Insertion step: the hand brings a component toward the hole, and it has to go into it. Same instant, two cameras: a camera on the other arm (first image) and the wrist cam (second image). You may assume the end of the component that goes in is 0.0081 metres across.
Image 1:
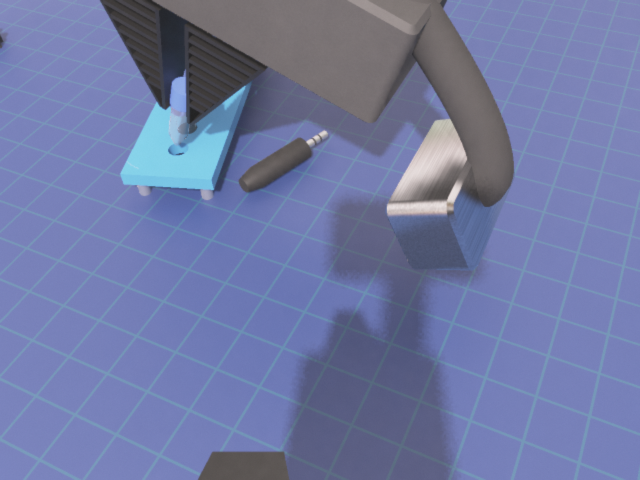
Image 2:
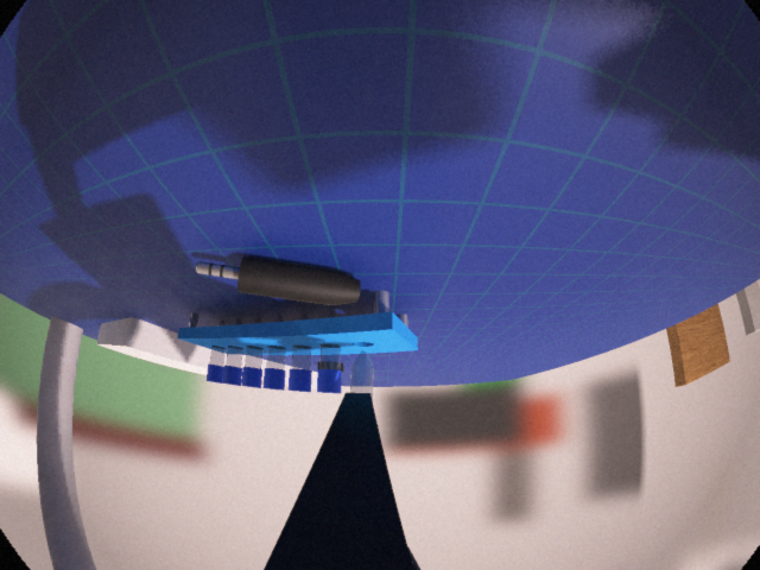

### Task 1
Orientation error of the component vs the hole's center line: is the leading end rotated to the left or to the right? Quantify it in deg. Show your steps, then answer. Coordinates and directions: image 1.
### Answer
Leading end at (176, 143)
30 mm back along its center line: (183, 93)
If it were straight, that would be at (161, 84)
The difference has a component of 19.3 px to the right
At about 2.59 px/mm, that's 19.3 / 2.59 = 7.5 mm
Its rear end leans asin(7.5 / 30) = 14° that way, so its leading end points to the left
Answer: Left, 14°
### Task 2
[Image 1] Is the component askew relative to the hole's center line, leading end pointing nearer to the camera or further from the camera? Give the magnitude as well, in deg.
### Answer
Further, 14°
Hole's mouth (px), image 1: (178, 149)
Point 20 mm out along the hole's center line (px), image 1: (168, 111)
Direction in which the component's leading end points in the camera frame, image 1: [-0.27, 0.54, 0.79]
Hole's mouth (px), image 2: (362, 344)
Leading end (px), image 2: (363, 352)
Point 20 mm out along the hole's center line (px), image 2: (362, 395)
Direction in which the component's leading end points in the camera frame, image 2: [0.00, -0.72, 0.69]
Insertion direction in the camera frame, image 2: [0.00, -0.91, 0.41]
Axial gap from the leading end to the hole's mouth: 3.0 mm
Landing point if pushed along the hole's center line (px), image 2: (363, 344)
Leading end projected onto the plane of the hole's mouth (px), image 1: (178, 149)
